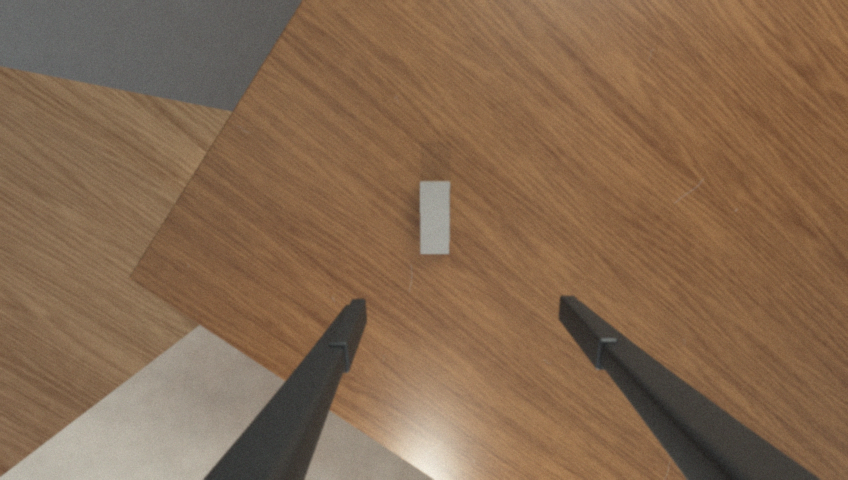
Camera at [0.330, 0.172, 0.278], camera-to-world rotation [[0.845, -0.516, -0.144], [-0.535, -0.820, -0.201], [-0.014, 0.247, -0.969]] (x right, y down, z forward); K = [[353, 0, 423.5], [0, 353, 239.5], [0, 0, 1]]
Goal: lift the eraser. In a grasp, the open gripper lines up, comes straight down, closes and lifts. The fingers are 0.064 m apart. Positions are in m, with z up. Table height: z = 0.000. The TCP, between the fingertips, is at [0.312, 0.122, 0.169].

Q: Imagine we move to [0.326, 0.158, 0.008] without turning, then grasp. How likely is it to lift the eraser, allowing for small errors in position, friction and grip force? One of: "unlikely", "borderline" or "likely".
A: unlikely

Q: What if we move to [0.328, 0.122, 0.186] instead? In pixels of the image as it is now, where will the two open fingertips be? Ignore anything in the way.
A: [403, 308] and [631, 304]

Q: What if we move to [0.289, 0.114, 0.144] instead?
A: [342, 325] and [495, 323]
